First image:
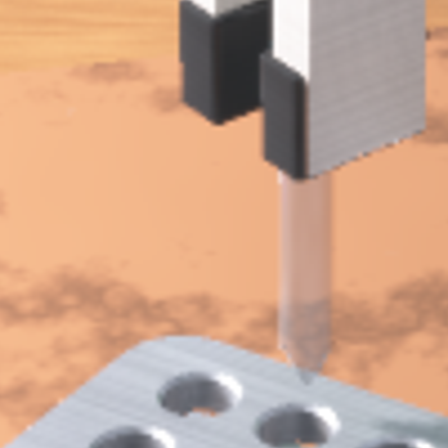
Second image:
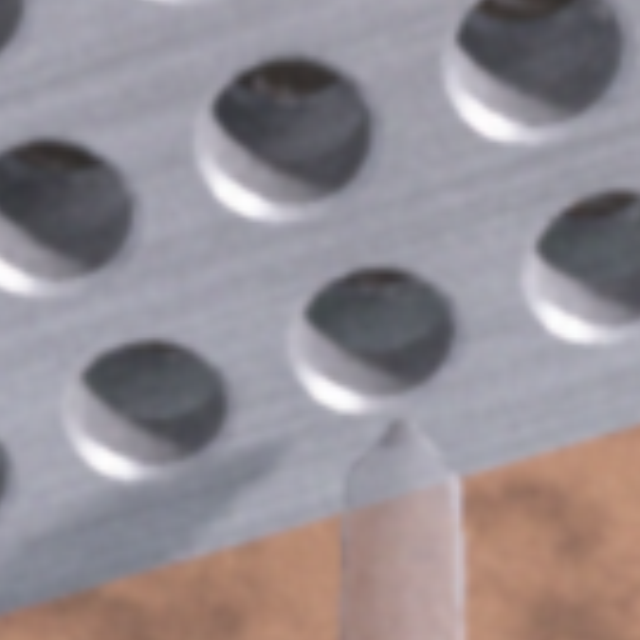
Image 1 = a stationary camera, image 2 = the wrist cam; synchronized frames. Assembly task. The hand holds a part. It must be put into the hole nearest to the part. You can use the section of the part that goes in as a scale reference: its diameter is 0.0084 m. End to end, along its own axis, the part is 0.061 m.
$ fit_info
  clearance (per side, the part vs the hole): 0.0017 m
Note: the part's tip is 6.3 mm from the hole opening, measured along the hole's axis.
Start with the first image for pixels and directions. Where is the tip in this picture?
[307, 380]
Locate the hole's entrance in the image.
[295, 426]
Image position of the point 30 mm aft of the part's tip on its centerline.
[306, 221]
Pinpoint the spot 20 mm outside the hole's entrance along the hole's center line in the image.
[293, 319]
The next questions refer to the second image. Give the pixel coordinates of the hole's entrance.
[376, 340]
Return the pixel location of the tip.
[401, 430]
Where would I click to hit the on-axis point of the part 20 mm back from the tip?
[401, 604]
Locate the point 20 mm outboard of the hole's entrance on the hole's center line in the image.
[387, 508]
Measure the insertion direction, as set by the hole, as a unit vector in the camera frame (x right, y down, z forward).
[-0.05, -0.69, 0.72]
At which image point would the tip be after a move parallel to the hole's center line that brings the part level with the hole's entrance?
[397, 379]
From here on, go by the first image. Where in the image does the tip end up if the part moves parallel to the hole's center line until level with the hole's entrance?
[307, 414]
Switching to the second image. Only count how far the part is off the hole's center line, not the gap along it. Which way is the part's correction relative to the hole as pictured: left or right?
Left
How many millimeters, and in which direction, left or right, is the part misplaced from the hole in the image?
1.4 mm, right
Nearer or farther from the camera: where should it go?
nearer
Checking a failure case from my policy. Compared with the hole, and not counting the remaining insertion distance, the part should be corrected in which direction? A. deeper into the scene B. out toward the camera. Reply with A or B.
B
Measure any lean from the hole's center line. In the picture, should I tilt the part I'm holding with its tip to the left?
Yes
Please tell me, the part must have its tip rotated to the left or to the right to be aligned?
To the left.
